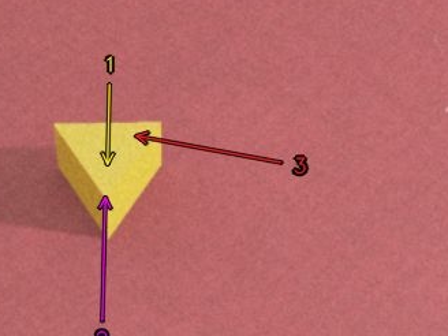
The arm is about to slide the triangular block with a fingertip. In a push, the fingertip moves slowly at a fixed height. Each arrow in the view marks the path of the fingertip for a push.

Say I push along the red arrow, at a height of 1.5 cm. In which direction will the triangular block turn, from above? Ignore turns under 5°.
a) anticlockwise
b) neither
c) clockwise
a
